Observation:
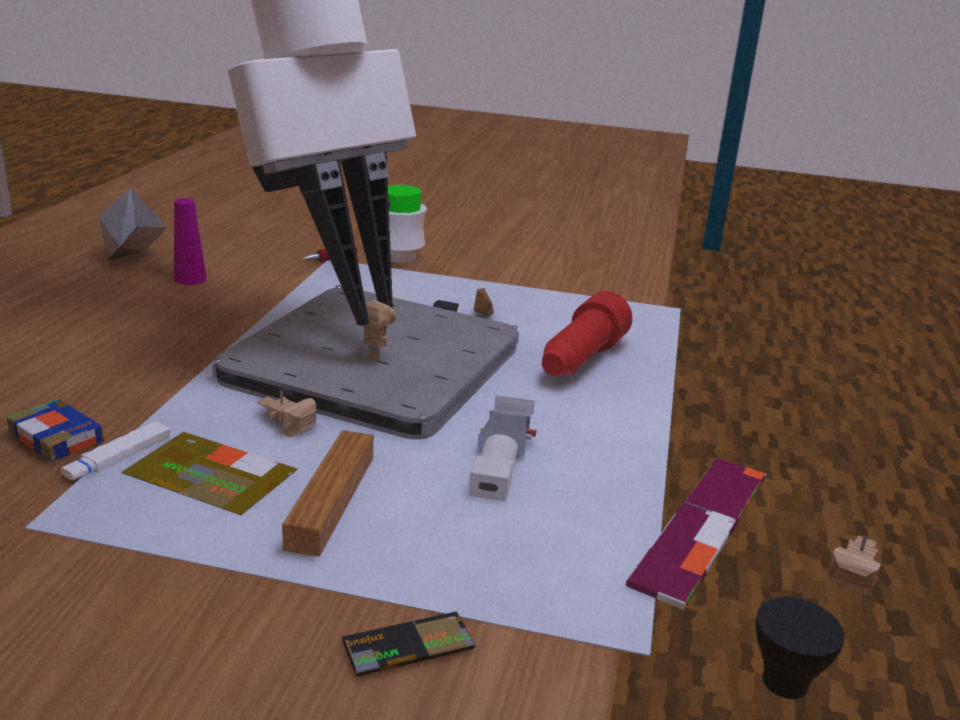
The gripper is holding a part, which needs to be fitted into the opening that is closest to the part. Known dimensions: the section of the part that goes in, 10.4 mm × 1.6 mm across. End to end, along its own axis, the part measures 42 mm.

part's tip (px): (373, 359)
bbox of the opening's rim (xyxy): [375, 360, 389, 364]
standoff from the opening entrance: 0.4 mm
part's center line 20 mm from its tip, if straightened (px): (374, 334)
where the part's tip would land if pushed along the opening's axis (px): (373, 360)
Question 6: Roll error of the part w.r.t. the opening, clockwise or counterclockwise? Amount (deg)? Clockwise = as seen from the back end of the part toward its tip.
Hard to tell from this view: probably between 33° clockwise and 1° clockwise. I'd look again from closer, or from another side.
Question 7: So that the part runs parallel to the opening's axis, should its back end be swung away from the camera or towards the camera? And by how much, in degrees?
0°
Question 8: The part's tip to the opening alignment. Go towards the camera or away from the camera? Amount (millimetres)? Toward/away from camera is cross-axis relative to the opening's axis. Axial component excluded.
3.6 mm towards
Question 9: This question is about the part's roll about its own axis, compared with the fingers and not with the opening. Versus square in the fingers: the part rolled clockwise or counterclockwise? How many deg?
Hard to tell from this view: somewhere between 12° clockwise and 20° counterclockwise. I'd look again from closer, or from another side.
